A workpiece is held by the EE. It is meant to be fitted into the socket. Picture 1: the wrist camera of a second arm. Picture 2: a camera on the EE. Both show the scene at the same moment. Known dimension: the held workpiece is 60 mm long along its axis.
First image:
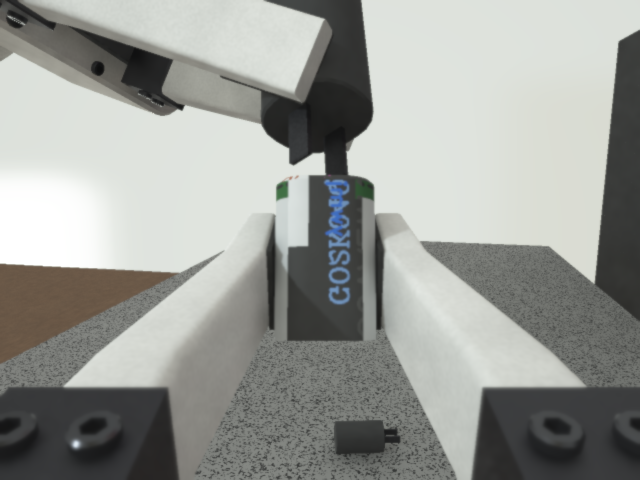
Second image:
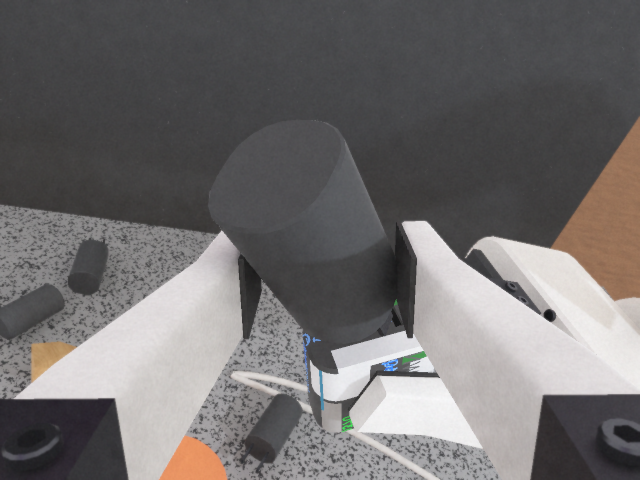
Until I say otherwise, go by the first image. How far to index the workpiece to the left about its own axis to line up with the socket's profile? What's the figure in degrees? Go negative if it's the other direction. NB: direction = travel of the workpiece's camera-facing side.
-42.9
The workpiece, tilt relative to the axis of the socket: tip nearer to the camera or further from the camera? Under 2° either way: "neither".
Nearer
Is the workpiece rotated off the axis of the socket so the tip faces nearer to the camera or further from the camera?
Nearer
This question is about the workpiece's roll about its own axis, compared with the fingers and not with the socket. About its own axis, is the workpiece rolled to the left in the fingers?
Yes
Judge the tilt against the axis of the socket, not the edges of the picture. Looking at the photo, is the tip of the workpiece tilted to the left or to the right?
To the right.
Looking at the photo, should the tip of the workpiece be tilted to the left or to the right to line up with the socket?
To the left.
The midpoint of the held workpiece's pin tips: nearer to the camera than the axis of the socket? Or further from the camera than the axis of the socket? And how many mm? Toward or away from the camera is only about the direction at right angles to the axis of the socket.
Further, 4.0 mm
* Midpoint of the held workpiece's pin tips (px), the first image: x=319, y=170
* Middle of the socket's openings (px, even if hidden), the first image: x=335, y=193
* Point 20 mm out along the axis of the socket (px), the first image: x=335, y=110
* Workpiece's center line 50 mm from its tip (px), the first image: x=312, y=26
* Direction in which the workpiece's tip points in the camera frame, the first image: [0.04, 0.88, -0.46]
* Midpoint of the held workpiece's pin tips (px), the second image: x=365, y=321
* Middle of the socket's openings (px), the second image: x=373, y=321
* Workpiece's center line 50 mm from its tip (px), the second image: x=294, y=204
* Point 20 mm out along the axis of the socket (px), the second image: x=376, y=273
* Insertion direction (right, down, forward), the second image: [0.03, 0.73, 0.68]
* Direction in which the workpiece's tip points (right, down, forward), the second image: [0.34, 0.58, 0.74]
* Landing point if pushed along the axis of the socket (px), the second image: x=364, y=335
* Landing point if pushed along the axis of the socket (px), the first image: x=319, y=196
